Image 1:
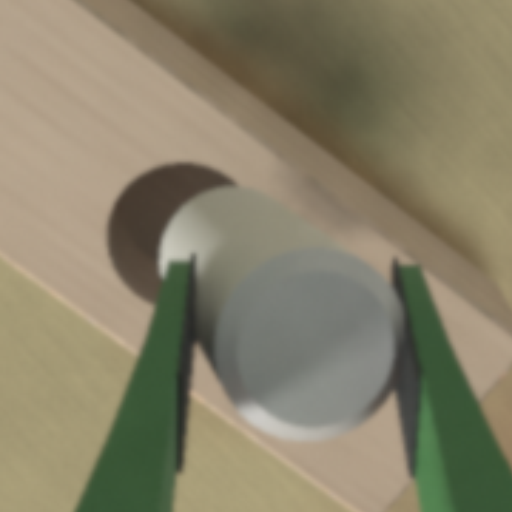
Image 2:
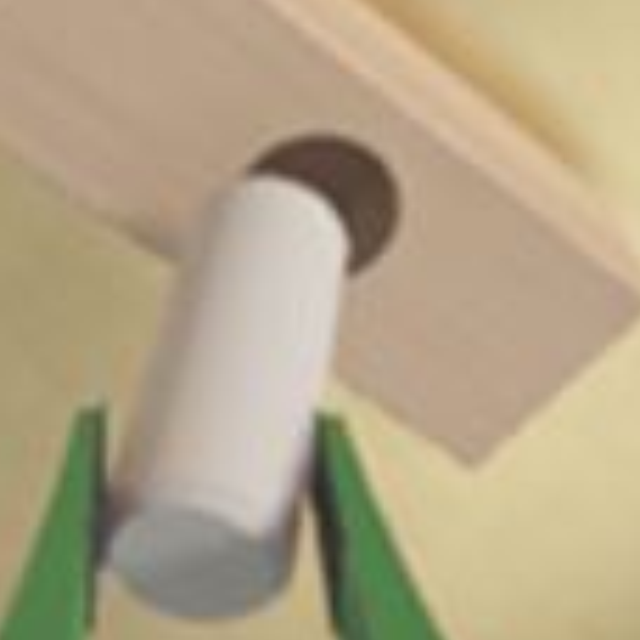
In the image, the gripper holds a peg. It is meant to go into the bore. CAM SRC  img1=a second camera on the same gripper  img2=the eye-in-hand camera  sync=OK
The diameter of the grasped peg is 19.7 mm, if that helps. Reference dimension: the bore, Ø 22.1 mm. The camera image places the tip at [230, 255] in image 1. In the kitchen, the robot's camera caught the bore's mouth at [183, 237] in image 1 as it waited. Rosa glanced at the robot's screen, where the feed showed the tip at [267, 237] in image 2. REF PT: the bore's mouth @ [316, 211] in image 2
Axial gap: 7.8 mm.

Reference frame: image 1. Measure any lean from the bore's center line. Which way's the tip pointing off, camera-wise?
Away from the camera.

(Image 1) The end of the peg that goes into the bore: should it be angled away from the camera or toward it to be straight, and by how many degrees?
Toward the camera, 8°

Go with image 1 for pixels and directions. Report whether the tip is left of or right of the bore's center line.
right

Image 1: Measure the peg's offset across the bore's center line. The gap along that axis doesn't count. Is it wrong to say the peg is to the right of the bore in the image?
No

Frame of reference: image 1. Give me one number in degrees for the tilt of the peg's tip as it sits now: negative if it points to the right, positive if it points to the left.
+9°
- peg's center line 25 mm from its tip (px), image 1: [262, 290]
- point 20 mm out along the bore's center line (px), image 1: [175, 278]
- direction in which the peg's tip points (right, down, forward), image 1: [-0.20, -0.12, 0.97]
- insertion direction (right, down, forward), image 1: [-0.02, -0.22, 0.97]
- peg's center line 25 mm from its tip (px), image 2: [238, 364]
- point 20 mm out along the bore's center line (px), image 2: [329, 291]
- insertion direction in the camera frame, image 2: [-0.01, -0.53, 0.85]
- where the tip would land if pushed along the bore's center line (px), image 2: [264, 208]
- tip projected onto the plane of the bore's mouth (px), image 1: [231, 240]
